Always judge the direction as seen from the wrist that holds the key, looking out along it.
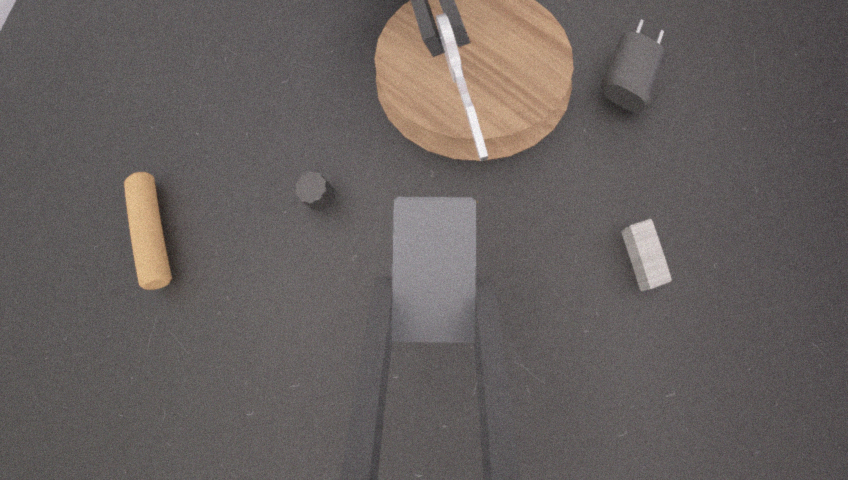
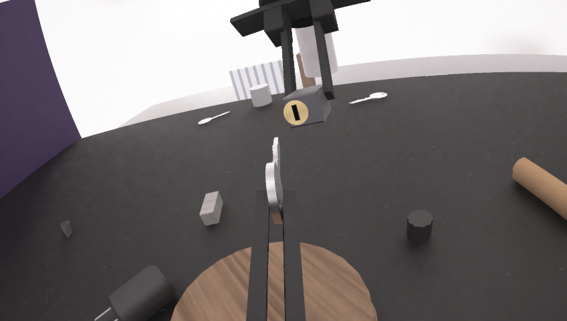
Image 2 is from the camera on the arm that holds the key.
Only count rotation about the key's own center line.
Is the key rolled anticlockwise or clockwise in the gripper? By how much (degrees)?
11° anticlockwise
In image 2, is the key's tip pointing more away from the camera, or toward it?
away
